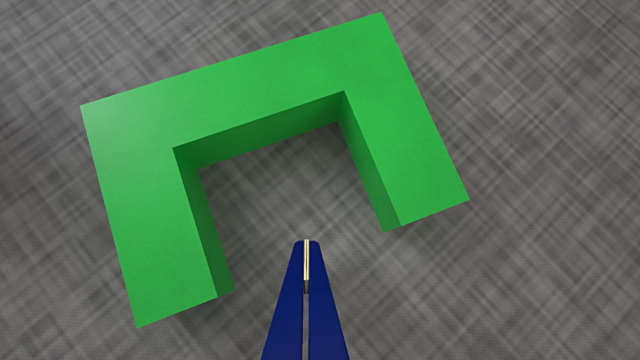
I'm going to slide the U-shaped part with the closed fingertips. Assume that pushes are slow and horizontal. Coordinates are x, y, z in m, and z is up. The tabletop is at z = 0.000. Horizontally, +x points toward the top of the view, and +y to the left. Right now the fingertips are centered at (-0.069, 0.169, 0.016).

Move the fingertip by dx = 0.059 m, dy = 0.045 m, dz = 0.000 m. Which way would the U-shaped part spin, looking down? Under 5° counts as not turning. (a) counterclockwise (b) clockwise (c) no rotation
b

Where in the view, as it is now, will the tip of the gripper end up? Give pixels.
(186, 84)

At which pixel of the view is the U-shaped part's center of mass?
(270, 145)
